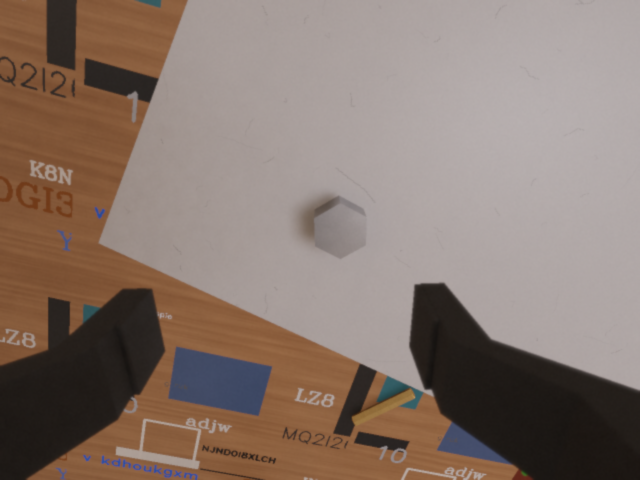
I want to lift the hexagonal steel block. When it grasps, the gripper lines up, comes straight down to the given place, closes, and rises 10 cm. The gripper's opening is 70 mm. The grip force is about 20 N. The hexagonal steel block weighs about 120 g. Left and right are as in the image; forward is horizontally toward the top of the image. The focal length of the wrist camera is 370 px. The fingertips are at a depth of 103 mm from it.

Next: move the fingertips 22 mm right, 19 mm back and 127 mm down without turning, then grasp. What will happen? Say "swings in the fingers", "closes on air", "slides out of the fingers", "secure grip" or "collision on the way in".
secure grip

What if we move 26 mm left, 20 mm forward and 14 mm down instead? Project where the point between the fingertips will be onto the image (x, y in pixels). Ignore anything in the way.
[196, 233]

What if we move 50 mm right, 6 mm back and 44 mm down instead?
[422, 267]

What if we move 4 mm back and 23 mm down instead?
[291, 290]
